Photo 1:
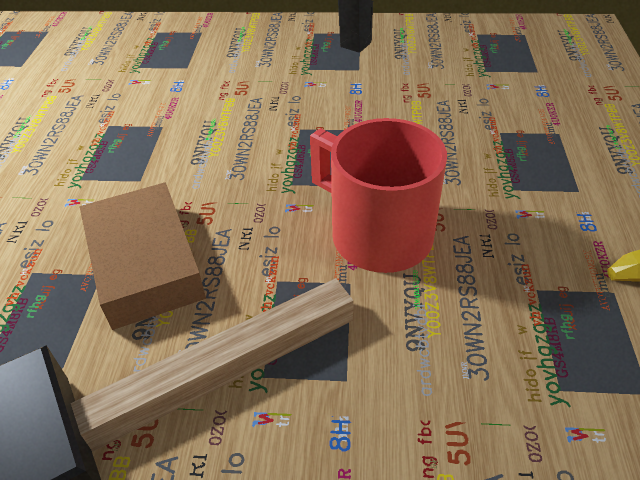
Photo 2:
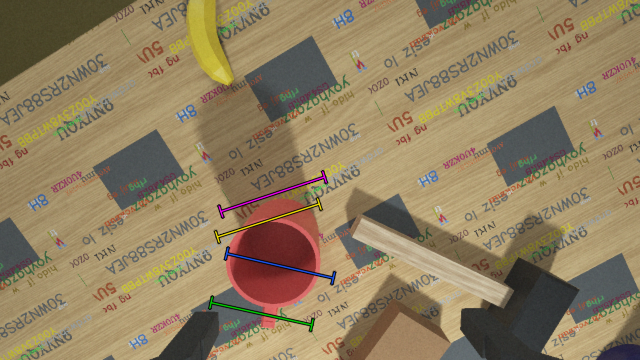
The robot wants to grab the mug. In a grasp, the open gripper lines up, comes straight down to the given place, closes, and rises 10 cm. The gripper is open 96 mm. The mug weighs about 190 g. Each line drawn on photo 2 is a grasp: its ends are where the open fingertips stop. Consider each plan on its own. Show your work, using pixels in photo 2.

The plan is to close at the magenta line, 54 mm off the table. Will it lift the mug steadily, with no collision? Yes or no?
Open fingertips: [220, 211] and [324, 177]
Way in: clear.
Between the pads: nothing. They close 8 mm to the side of it.
Answer: No

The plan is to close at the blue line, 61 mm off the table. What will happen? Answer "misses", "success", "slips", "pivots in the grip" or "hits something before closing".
Open fingertips: [226, 253] and [333, 278]
Way in: clear.
The fingers overlap it by 18 mm from their tips.
Width at the pads: 76 mm
Once gripped, the pads press on it about 10° from head-on.
Weight: about 190 g
Center of mass: [278, 250], 4 mm horizontally from the middle of where it's gripped
The pads can hold that.
Answer: success

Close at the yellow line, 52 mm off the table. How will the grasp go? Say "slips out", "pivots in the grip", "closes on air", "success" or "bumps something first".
Open fingertips: [217, 236] and [319, 204]
Way in: clear.
The fingers overlap it by 28 mm from their tips.
They meet a corner or a slope.
That's too steep for friction to hold.
Answer: slips out
